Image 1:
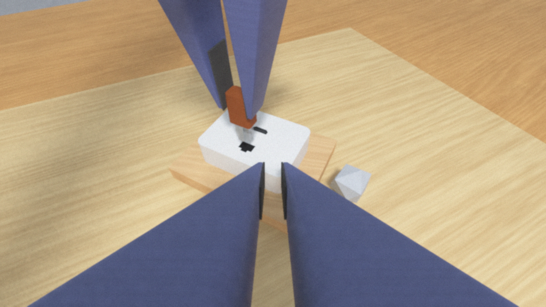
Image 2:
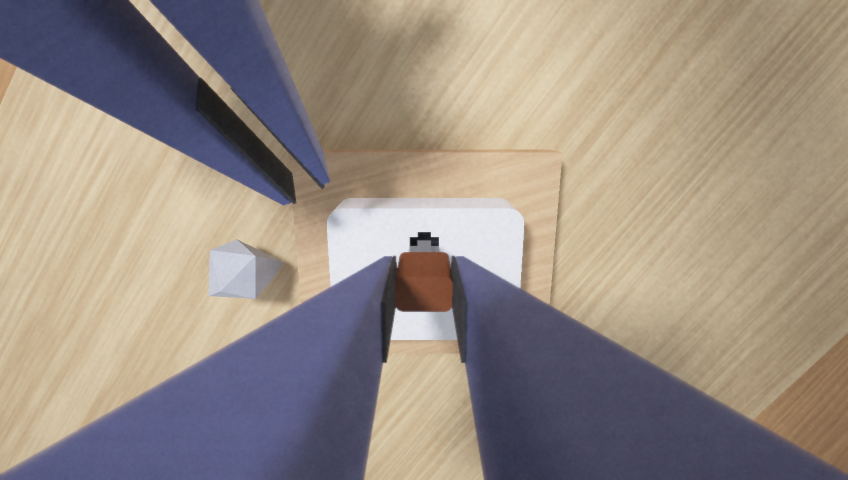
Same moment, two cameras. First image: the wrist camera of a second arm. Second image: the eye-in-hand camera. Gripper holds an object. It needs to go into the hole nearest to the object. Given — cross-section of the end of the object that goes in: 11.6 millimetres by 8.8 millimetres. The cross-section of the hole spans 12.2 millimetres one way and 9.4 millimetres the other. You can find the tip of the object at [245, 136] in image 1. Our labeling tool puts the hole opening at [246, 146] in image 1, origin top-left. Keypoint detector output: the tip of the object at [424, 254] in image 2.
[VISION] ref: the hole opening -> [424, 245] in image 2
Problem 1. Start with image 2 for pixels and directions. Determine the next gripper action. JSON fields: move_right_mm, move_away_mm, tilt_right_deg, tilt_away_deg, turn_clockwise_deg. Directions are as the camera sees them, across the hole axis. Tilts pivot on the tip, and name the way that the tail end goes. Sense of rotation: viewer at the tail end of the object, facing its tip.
{"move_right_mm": 0.0, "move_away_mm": 0.2, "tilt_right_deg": 0, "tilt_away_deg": 0, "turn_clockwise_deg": 0}
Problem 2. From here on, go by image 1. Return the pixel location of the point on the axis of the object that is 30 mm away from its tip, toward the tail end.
[241, 104]
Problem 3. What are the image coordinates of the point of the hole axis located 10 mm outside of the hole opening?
[245, 137]
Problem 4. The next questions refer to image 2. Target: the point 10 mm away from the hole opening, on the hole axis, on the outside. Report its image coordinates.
[424, 252]
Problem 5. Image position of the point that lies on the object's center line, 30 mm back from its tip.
[423, 282]
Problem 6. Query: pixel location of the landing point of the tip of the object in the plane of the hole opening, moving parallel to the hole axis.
[424, 245]
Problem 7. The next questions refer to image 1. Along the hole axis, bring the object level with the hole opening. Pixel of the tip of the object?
[246, 146]
